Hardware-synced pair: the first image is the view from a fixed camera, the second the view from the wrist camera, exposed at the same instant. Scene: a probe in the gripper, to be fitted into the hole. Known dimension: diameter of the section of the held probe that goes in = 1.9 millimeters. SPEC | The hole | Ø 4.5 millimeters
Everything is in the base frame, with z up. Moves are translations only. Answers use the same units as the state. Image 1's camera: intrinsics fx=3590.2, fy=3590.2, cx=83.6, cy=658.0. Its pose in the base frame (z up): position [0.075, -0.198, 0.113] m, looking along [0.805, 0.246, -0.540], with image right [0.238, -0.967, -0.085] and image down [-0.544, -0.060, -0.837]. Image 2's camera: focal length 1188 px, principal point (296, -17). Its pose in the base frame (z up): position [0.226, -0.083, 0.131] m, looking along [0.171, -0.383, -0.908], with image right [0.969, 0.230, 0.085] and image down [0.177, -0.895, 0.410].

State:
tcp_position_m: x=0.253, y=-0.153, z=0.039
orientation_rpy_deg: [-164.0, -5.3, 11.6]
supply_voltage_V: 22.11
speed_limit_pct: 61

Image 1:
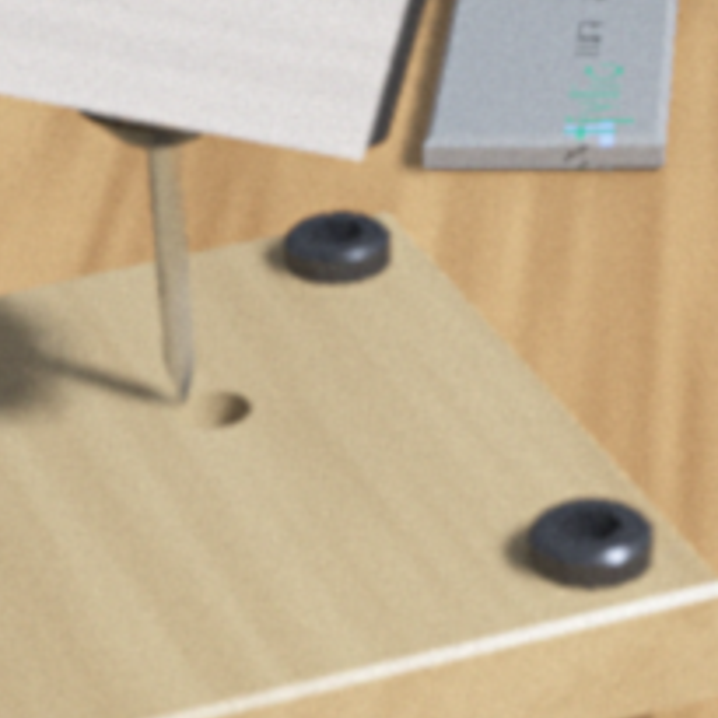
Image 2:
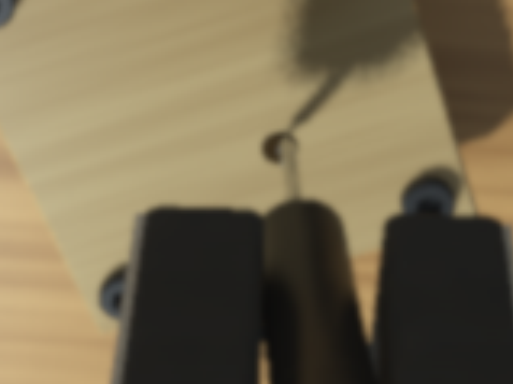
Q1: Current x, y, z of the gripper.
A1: x=0.253, y=-0.153, z=0.039
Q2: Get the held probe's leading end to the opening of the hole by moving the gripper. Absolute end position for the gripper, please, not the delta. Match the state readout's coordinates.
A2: x=0.253, y=-0.155, z=0.039
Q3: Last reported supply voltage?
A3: 22.11 V
